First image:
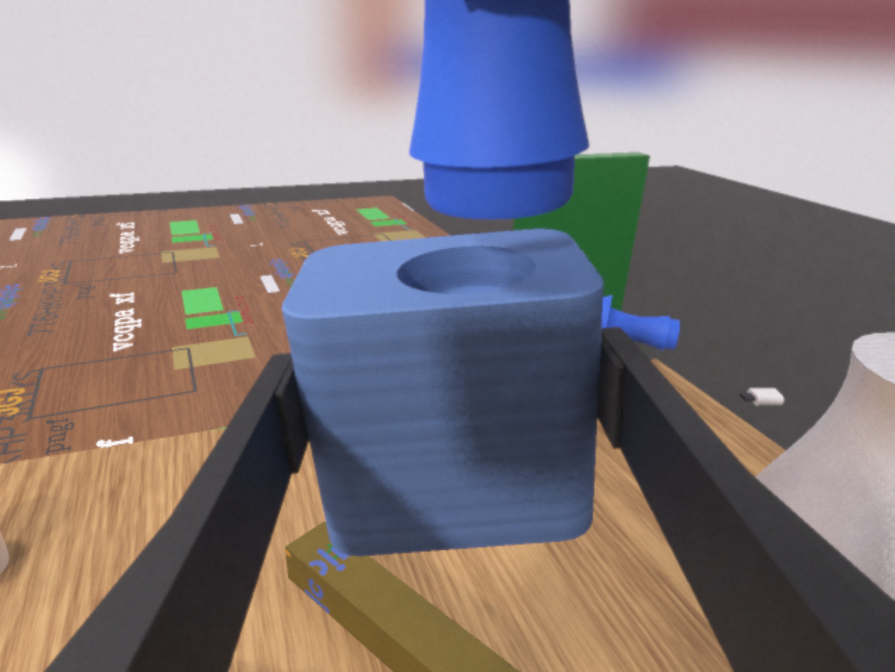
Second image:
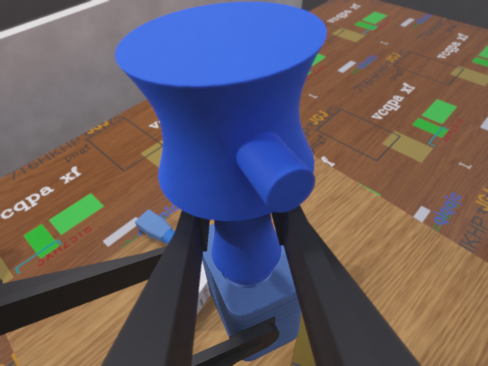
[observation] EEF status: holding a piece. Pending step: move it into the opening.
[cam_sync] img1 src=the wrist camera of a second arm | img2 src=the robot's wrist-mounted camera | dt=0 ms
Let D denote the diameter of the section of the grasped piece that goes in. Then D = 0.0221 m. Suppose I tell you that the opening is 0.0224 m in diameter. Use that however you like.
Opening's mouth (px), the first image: (465, 267)
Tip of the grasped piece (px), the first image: (498, 198)
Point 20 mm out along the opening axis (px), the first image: (457, 138)
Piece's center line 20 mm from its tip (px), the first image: (496, 52)
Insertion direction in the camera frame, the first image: [0.08, 0.89, 0.44]
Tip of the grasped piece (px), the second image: (247, 260)
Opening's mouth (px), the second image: (247, 264)
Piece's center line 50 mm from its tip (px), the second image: (235, 161)
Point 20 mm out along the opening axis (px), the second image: (244, 234)
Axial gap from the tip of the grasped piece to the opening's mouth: 0.0111 m
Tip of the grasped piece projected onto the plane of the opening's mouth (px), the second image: (249, 276)
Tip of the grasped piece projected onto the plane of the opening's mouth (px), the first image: (500, 268)
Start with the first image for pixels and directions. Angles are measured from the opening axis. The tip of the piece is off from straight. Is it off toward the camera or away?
away
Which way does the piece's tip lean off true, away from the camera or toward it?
Away
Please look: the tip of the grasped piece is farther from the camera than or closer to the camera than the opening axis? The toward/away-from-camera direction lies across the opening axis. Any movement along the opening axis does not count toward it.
Closer
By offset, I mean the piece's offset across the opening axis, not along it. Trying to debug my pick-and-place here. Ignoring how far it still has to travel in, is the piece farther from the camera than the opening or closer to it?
Closer
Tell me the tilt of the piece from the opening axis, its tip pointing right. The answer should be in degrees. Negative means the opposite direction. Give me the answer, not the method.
-1
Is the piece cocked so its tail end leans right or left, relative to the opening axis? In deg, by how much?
Right, 1°
